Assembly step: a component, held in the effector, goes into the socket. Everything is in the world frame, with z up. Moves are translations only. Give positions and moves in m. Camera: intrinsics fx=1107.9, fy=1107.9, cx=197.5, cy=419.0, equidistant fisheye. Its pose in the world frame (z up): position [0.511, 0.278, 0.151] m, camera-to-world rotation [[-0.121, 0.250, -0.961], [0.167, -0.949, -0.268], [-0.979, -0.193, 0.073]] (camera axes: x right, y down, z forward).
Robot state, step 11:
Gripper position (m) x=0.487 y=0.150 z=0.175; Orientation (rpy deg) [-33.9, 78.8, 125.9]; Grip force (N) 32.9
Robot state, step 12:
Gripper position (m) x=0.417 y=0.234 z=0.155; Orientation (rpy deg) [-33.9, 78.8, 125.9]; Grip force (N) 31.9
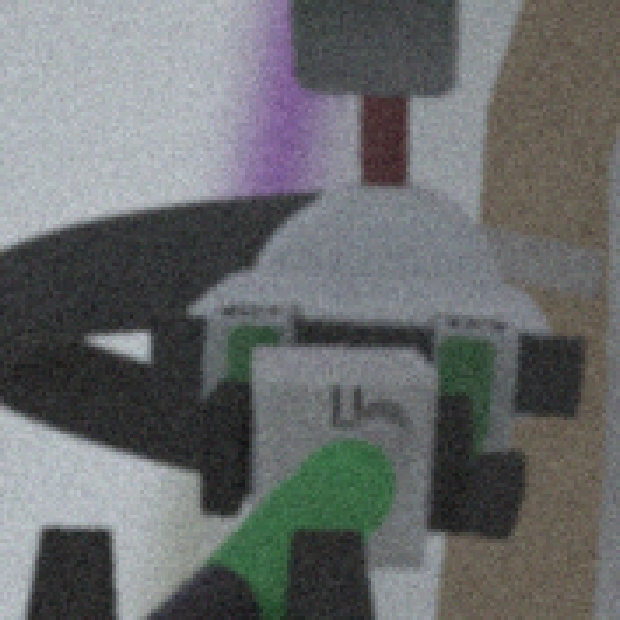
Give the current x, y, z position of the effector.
x=0.417 y=0.234 z=0.155
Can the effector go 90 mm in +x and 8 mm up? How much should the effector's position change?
x=0.090 y=0.000 z=0.008
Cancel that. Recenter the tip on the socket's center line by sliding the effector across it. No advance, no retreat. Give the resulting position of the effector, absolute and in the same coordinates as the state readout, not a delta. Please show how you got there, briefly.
Now at x=0.417 y=0.234 z=0.155
Move by x=0.000 y=0.000 z=-0.001
x: 0.417 + 0.000 = 0.417
y: 0.234 + 0.000 = 0.234
z: 0.155 - 0.001 = 0.154
Final answer: x=0.417 y=0.234 z=0.154
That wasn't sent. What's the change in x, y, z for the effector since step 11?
x=-0.070 y=0.084 z=-0.020
